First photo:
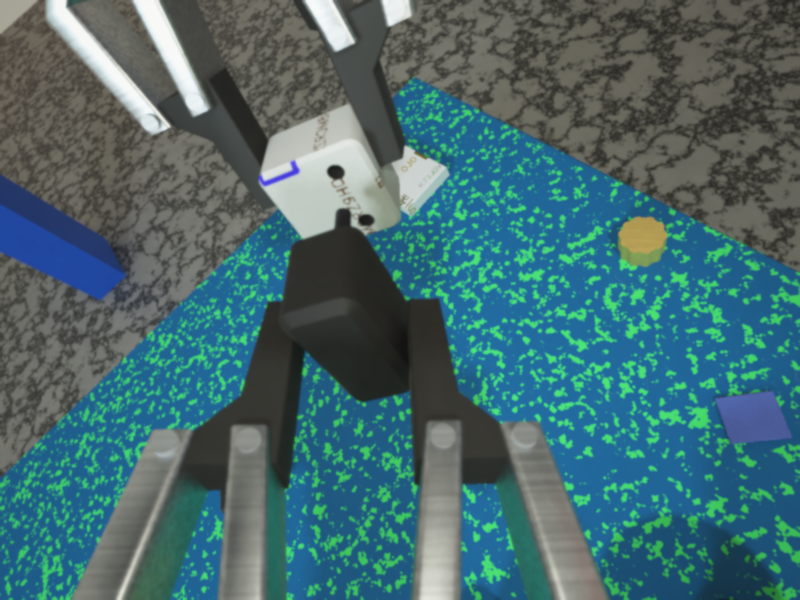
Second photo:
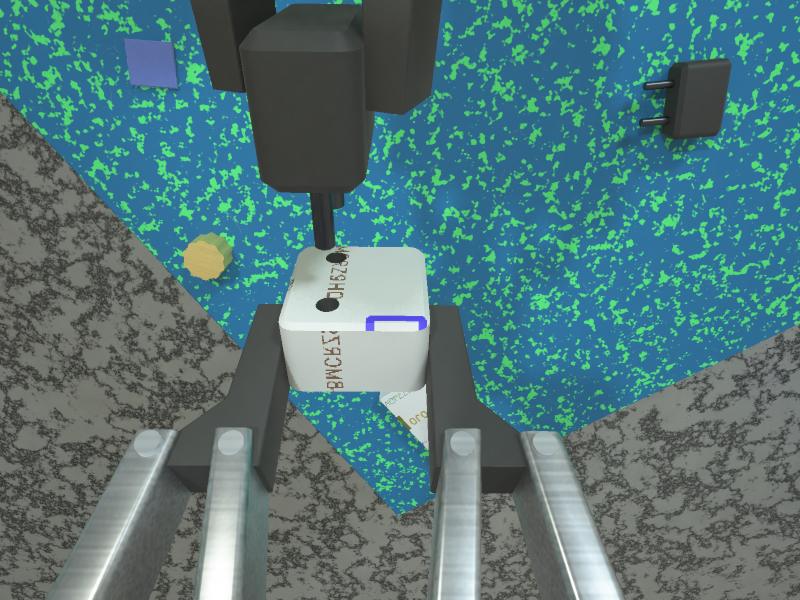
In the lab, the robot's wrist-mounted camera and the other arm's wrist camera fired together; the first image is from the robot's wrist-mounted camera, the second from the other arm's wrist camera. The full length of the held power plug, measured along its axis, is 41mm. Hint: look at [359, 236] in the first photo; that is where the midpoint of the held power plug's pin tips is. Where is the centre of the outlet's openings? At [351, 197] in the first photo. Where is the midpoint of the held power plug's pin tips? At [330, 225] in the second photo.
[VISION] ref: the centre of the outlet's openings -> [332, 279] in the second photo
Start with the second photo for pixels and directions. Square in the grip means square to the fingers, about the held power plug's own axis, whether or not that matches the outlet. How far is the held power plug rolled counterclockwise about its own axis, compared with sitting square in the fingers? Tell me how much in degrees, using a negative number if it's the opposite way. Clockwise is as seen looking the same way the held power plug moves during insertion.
22
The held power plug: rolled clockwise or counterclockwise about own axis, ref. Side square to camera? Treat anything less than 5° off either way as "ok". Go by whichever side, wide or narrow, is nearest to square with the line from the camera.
Clockwise
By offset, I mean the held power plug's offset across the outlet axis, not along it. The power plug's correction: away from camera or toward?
Toward the camera.
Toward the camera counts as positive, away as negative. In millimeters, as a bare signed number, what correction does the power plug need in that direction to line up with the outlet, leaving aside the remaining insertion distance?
5
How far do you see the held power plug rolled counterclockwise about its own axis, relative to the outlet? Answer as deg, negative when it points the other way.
-1
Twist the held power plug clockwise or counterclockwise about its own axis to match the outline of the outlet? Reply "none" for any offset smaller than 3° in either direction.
none
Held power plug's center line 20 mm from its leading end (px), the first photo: [357, 291]
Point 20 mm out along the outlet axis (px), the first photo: [348, 246]
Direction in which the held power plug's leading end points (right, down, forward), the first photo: [-0.02, -0.77, 0.64]
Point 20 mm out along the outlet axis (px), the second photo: [325, 199]
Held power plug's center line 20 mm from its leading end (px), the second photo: [324, 136]
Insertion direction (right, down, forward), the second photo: [-0.01, 0.81, 0.59]
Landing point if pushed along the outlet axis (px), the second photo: [334, 267]
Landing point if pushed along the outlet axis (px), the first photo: [360, 210]
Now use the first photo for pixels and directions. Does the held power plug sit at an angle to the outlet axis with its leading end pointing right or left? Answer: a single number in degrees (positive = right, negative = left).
0
